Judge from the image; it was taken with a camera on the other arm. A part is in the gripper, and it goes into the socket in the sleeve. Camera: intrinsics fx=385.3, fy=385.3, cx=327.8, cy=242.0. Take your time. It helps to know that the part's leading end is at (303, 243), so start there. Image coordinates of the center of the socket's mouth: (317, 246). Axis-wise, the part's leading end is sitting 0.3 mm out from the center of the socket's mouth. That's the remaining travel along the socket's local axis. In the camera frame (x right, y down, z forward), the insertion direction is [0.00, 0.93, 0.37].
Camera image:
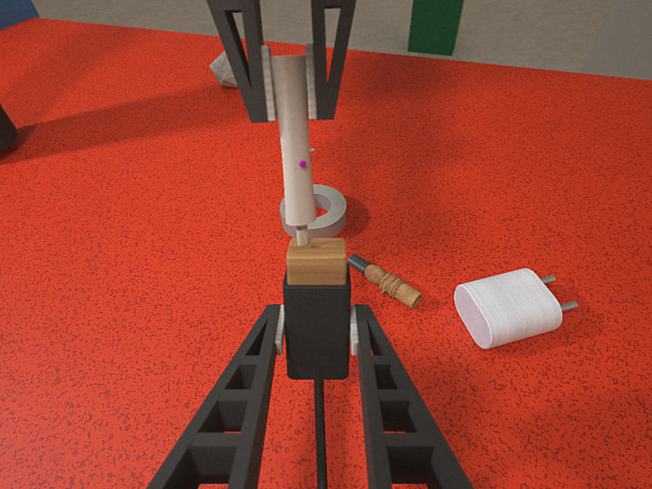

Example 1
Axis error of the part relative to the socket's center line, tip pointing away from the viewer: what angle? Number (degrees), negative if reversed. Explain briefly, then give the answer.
If it were straight, the part would be seen about 68° from end-on
It's seen about 63° from end-on
Its back end leans 68 - 63 = 5° toward the viewer, so its tip points away from the viewer
=> 5

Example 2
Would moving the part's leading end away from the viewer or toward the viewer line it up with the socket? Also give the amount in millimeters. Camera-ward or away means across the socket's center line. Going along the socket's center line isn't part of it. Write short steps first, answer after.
Tip at (303, 243), socket at (317, 246)
Gap along the axis ≈ 0.3 mm
Pushed straight in, it lands at (303, 244)
Its miss has a component of 2.5 px away from the viewer
Scale that way ≈ 1.23 px/mm
Offset = 2.5 / 1.23 = 2.0 mm
=> 2.0 mm toward

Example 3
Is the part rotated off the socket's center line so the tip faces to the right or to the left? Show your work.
Tip at (303, 243)
50 mm back along its center line: (289, 67)
If it were straight, that would be at (298, 67)
The difference has a component of 8.5 px to the left
At about 3.91 px/mm, that's 8.5 / 3.91 = 2.2 mm
Its back end leans asin(2.2 / 50) = 3° that way, so its tip points to the right
=> Right
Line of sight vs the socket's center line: 68°
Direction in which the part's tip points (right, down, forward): [0.04, 0.89, 0.46]
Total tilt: 6°
